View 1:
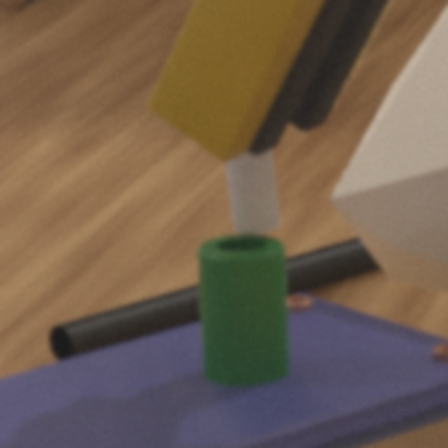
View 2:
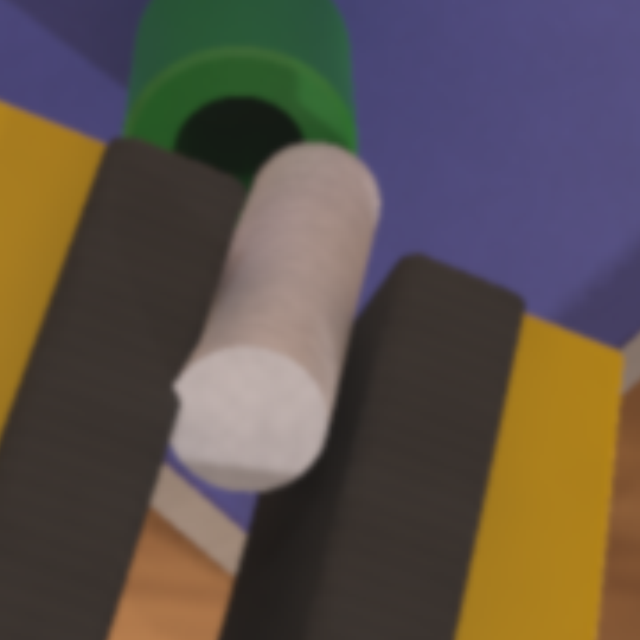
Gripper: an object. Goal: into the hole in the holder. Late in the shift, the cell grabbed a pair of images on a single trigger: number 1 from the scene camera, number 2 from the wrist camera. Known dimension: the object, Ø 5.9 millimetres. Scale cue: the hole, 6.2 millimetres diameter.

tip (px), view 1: (257, 225)
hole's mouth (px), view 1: (241, 244)
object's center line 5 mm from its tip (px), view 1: (252, 187)
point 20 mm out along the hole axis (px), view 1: (233, 87)
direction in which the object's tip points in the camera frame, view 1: [0.11, 0.94, 0.32]
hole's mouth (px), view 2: (240, 156)
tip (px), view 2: (316, 202)
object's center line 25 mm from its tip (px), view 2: (260, 378)
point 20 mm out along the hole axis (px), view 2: (235, 314)
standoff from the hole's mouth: 2 mm
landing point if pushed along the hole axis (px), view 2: (315, 191)
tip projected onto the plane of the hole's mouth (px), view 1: (257, 236)
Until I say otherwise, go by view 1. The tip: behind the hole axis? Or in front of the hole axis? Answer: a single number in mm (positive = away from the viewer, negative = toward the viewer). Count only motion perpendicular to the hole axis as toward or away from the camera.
3
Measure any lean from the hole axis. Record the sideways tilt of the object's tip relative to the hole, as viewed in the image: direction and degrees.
Right, 4°
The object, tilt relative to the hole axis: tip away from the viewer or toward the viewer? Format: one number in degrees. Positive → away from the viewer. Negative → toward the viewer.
5
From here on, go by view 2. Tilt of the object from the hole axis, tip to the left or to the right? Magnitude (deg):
right, 6°
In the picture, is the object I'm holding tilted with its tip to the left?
No
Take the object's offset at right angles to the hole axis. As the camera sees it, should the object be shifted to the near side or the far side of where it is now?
the near side
